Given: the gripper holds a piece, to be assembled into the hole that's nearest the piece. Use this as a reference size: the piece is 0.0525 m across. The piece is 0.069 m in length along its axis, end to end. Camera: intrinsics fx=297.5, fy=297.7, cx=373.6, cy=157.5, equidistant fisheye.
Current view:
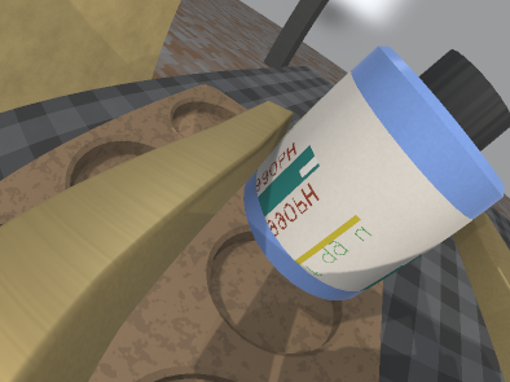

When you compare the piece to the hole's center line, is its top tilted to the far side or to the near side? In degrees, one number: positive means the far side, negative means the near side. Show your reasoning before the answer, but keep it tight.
If it were straight, the piece would be seen about 51° from end-on
It's seen about 56° from end-on
Its top leans 56 - 51 = 5° to the far side, so its bottom points to the near side
Answer: 5

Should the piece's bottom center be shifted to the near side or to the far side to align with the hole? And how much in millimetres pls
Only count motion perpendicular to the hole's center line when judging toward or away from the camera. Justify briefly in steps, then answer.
Bottom at [308, 229], hole at [282, 283]
Gap along the axis ≈ 28.2 mm
Pushed straight in, it lands at [276, 273]
Its miss has a component of 4.2 px to the far side
Scale that way ≈ 1.93 px/mm
Offset = 4.2 / 1.93 = 2.2 mm
Answer: 2.2 mm to the near side

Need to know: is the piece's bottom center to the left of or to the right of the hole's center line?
left

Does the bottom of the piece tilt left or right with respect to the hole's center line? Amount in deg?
12° left
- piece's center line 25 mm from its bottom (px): [364, 184]
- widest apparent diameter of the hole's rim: 146 px
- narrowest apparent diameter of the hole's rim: 108 px
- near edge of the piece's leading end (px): [277, 270]
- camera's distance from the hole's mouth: 11.7 cm
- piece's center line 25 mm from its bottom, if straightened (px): [349, 174]
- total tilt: 13°
